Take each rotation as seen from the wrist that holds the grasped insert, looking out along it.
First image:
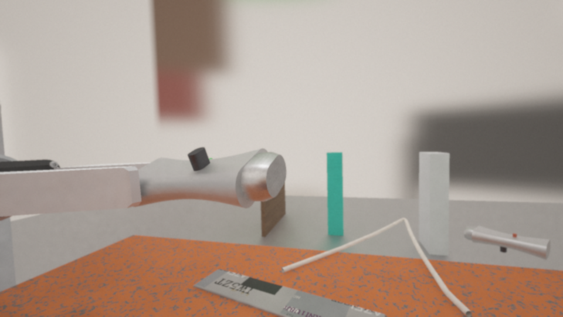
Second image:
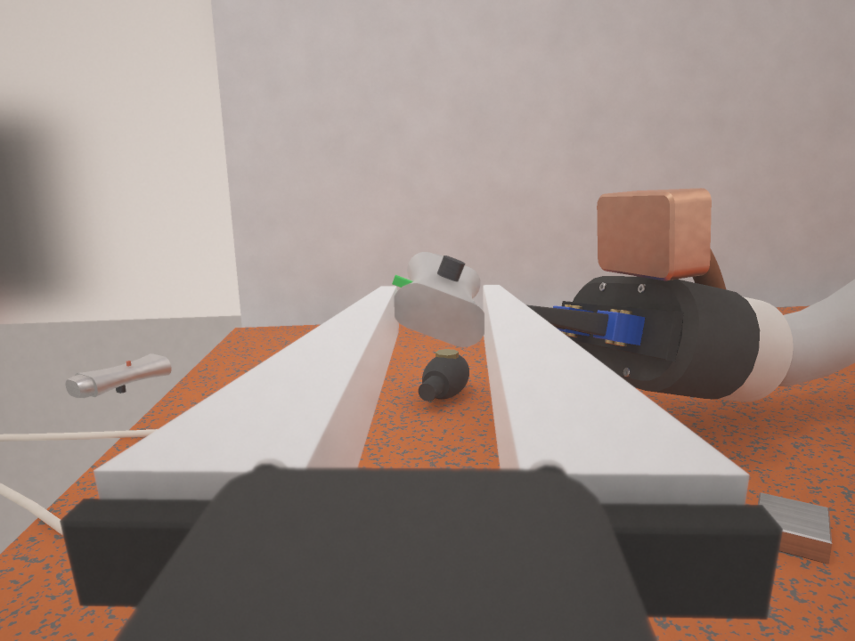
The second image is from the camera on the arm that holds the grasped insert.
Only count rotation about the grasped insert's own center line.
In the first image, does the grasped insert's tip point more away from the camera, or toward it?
toward
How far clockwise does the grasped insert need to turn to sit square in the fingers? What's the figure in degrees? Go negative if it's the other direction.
-22
